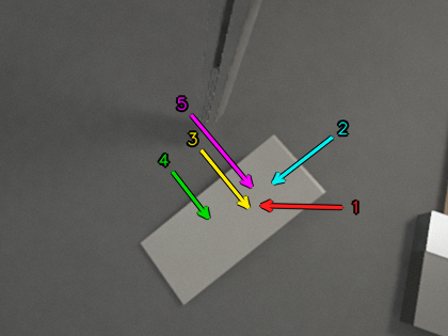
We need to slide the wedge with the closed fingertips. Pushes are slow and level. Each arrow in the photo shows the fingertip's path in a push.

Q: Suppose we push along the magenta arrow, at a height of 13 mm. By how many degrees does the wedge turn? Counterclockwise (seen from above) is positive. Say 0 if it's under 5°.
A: -14
